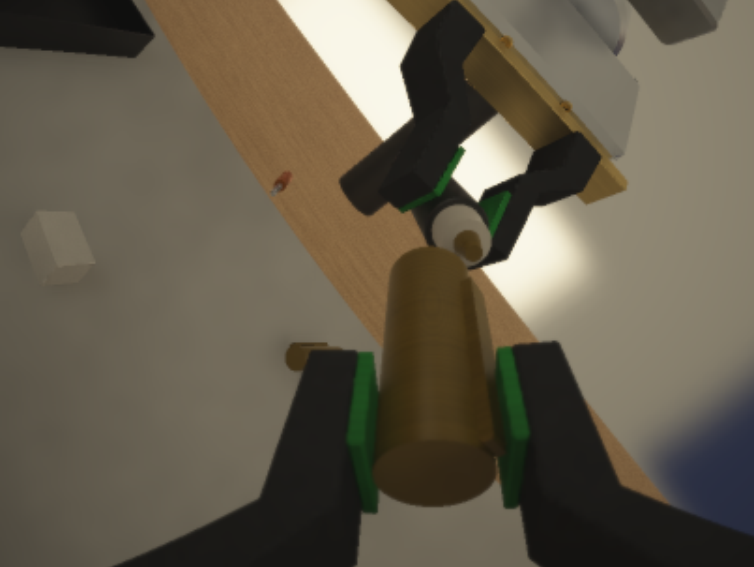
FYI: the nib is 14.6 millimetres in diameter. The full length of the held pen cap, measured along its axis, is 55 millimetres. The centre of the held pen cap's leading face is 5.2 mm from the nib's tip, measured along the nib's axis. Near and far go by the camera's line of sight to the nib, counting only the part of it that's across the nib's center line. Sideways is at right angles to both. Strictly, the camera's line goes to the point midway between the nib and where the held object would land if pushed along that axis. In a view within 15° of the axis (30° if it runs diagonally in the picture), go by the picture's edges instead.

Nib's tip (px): (474, 253)
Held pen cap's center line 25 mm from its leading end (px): (431, 350)
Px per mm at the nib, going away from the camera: 3.7
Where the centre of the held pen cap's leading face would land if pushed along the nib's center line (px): (425, 271)
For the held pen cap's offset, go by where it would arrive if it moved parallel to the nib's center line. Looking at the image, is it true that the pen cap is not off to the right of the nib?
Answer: Yes
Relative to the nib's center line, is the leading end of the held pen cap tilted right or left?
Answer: Right
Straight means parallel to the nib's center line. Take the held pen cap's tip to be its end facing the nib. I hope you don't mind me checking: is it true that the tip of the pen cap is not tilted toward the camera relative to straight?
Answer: No
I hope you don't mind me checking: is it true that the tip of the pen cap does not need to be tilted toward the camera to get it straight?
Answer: Yes
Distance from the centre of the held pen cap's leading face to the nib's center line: 13 mm
